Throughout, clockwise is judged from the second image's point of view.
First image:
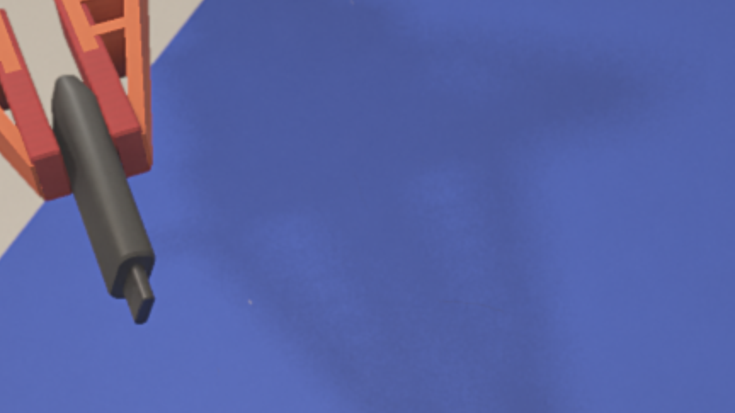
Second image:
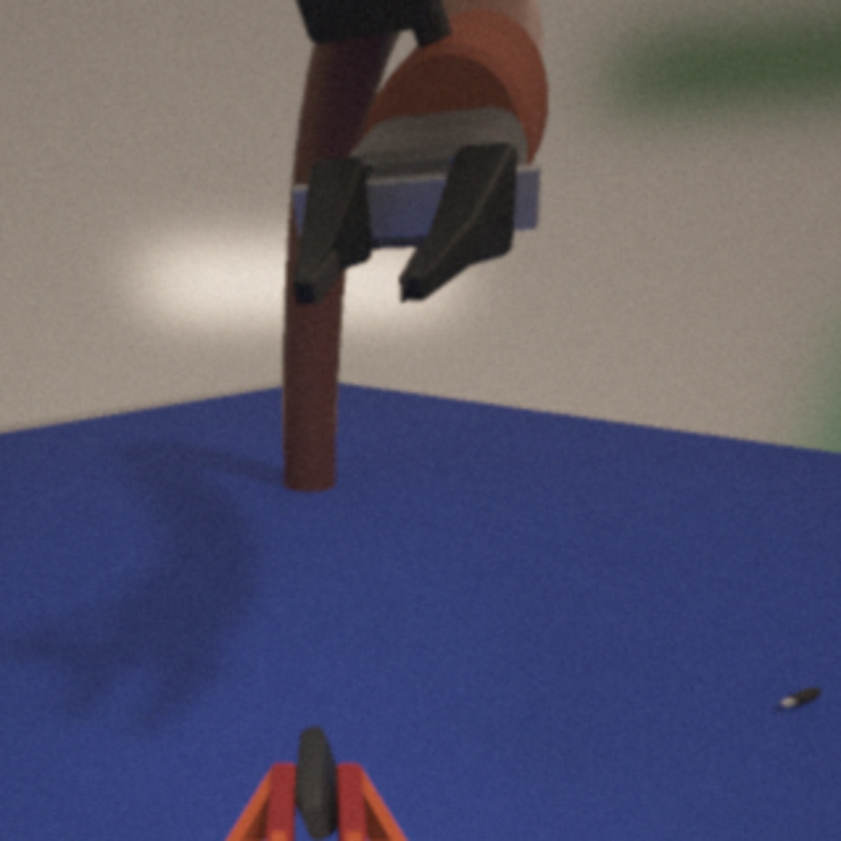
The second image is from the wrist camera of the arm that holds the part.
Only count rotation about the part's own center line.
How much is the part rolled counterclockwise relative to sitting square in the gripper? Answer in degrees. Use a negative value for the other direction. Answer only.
19.0

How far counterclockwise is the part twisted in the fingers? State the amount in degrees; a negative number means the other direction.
19.0
